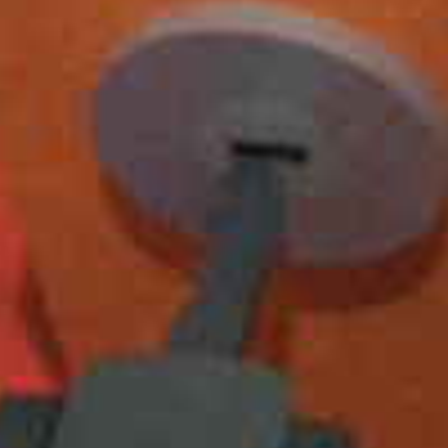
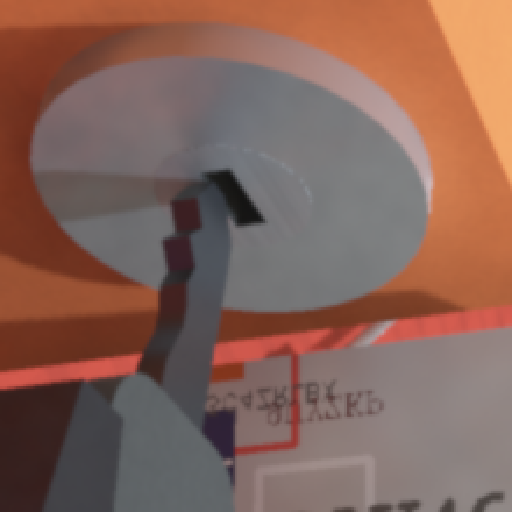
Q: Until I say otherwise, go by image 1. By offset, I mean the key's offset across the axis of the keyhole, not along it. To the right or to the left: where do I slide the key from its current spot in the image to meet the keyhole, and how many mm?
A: To the right, 0.8 mm

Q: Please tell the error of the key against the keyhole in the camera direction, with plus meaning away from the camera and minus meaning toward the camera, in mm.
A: +2.1 mm
